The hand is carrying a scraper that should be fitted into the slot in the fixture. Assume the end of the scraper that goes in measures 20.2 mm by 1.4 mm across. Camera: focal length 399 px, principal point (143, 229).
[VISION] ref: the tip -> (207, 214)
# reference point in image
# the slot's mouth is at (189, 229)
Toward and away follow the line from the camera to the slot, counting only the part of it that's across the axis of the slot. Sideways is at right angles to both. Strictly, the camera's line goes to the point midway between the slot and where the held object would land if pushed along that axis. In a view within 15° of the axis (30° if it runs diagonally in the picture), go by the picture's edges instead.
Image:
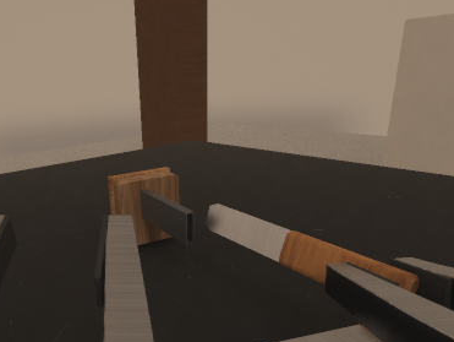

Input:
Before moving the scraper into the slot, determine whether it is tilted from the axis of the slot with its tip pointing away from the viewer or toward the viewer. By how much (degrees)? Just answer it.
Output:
Toward, 3°
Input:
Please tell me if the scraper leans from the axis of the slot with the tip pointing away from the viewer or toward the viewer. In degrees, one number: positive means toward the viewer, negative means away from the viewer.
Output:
3
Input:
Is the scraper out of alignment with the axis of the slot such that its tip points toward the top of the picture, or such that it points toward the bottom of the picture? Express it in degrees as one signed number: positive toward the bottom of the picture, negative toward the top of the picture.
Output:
2
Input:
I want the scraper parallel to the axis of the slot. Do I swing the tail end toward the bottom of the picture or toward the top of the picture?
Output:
Down
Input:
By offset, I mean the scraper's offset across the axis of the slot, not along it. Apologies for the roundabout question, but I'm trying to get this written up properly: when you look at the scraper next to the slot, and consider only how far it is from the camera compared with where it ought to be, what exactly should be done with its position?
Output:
Move it closer to the camera
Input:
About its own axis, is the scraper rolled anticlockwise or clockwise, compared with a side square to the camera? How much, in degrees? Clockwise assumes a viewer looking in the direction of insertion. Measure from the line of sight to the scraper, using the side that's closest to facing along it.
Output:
Anticlockwise, 9°
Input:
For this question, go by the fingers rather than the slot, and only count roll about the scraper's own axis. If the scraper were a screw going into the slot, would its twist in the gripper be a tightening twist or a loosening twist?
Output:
It would be a tightening twist of 20 degrees.
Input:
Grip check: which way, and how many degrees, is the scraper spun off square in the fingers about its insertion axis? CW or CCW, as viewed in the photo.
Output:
CW 20°
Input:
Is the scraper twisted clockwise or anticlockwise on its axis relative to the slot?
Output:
Clockwise
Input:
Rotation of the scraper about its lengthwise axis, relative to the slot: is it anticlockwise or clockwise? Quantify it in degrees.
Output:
Clockwise, 20°
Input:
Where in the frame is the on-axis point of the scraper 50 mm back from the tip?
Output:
(256, 234)
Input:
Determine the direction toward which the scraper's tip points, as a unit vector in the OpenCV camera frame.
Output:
[-0.49, -0.29, 0.82]
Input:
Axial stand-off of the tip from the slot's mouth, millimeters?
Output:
2.8 mm
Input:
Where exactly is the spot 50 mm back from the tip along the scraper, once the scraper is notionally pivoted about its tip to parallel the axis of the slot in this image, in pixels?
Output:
(252, 235)
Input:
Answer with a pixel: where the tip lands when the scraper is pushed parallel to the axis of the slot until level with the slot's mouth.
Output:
(205, 213)
